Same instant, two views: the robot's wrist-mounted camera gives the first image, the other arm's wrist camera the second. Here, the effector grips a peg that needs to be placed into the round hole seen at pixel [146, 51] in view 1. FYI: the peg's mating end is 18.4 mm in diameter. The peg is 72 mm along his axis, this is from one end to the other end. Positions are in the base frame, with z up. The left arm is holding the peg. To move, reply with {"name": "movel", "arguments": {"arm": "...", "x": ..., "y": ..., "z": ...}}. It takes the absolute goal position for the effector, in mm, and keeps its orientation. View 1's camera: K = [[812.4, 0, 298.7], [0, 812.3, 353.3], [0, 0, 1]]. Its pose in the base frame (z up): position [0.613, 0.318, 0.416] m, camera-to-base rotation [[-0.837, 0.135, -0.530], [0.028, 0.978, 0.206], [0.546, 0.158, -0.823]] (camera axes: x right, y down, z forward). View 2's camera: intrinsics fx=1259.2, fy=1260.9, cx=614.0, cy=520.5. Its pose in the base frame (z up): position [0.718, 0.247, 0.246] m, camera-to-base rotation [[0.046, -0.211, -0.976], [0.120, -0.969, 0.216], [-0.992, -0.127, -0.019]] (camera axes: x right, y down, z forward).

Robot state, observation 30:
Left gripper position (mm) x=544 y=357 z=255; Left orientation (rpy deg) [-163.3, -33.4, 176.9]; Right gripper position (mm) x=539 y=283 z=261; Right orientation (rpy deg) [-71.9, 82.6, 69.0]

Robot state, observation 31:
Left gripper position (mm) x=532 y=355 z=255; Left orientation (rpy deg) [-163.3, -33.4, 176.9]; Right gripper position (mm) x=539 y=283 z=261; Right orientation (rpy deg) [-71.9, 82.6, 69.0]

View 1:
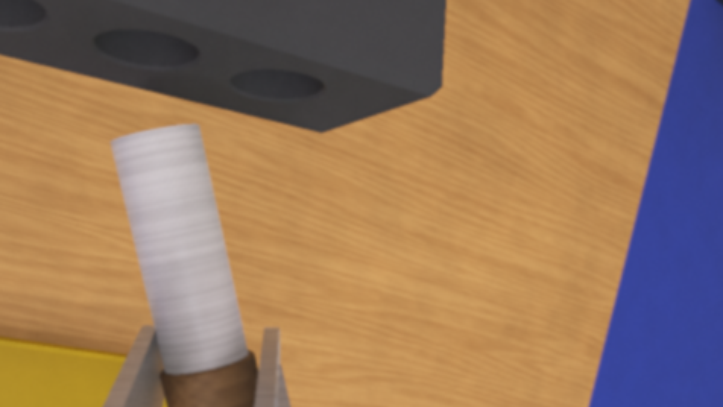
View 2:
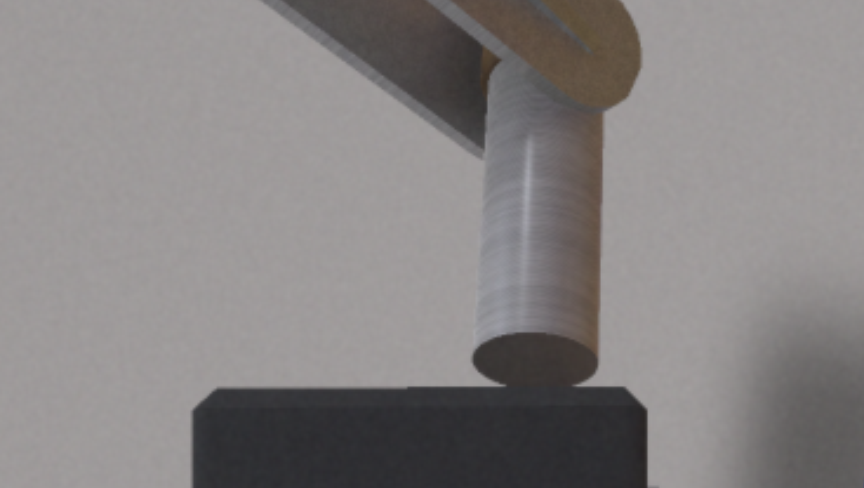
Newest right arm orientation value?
[-71.9, 82.6, 69.0]
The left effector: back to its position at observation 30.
{"name": "movel", "arguments": {"arm": "left", "x": 544, "y": 357, "z": 255}}
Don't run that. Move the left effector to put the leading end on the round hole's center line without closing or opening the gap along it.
{"name": "movel", "arguments": {"arm": "left", "x": 539, "y": 352, "z": 265}}
